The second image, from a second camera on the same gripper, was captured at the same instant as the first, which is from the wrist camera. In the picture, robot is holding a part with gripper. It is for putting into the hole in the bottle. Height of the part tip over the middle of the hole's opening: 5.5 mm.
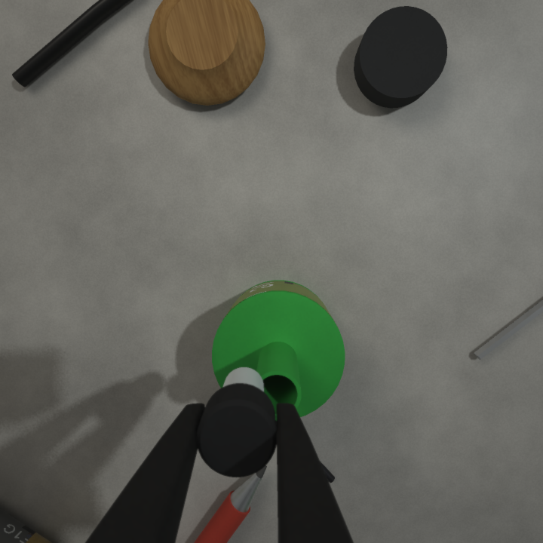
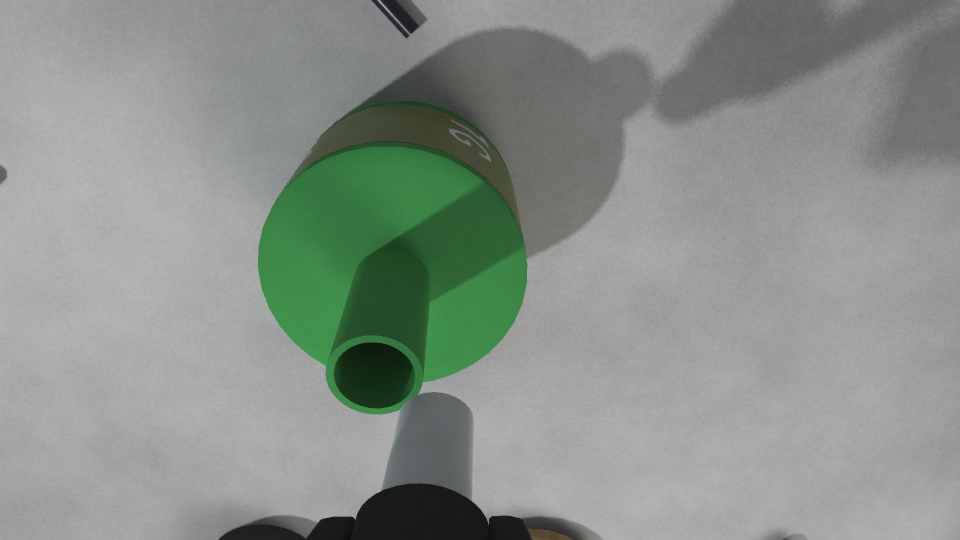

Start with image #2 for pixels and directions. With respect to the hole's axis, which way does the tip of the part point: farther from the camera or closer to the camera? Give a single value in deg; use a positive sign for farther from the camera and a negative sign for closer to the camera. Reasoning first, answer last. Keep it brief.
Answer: Tip at [436, 421]
20 mm back along its center line: [423, 525]
If it were straight, that would be at [431, 520]
The difference has a component of 6.0 px farther from the camera
At about 5.39 px/mm, that's 6.0 / 5.39 = 1.1 mm
Its tail end leans asin(1.1 / 20) = 3° that way, so its tip points closer to the camera
Answer: -3
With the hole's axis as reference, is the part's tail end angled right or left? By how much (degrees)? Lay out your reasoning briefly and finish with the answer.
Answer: Tip at [436, 421]
20 mm back along its center line: [423, 525]
If it were straight, that would be at [431, 520]
The difference has a component of 7.2 px left
At about 7.5 px/mm, that's 7.2 / 7.5 = 1.0 mm
Its tail end leans asin(1.0 / 20) = 3° that way, so its tip points right
Answer: Left, 3°
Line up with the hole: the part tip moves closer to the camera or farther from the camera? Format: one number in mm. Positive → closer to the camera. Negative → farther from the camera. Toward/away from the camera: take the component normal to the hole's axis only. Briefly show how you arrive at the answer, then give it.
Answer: Image #2: tip at [436, 421], hole at [374, 376]
Image #1: tip at [243, 386], hole at [276, 394]
Let g be the gap along the axis, d the offset away from image #2's camera, and s the offset to the right in image #2
s ≈ 10.7 mm
In image #2 it looks 5.4 mm out along the axis: 0.6 g + 0.8 d - 0.06 s = 5.4
In image #1 it looks -1.9 mm out along the axis: 0.42 g - 0.9 d - 0.11 s = -1.9
Solving: g = 5.5 mm, d = 3.4 mm
Answer: 3.4
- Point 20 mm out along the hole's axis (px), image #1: [275, 427]
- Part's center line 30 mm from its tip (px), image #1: [237, 437]
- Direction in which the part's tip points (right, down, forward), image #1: [-0.03, -0.06, 1.00]
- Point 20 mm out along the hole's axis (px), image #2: [357, 464]
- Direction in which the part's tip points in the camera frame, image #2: [0.03, -0.50, 0.87]
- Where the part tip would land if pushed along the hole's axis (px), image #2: [437, 399]
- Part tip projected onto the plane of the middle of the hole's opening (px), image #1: [245, 379]
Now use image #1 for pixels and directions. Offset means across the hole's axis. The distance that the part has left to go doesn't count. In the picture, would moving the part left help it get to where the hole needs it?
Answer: No
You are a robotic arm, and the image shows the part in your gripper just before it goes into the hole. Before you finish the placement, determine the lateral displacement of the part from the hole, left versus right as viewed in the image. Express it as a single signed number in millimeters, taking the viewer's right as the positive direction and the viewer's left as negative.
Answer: -10.6 mm
